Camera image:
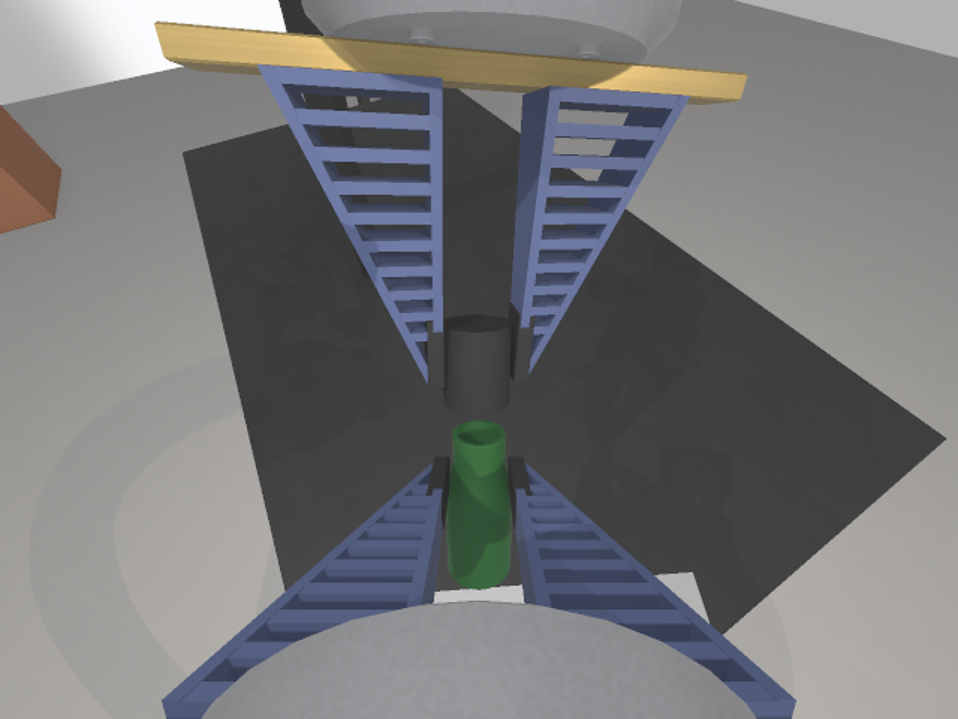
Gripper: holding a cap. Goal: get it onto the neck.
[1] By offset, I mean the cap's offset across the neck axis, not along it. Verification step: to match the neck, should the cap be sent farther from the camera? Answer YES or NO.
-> NO

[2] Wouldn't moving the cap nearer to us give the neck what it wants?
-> Yes

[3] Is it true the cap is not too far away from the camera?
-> No

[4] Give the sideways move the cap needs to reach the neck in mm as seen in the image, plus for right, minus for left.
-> +0.9 mm
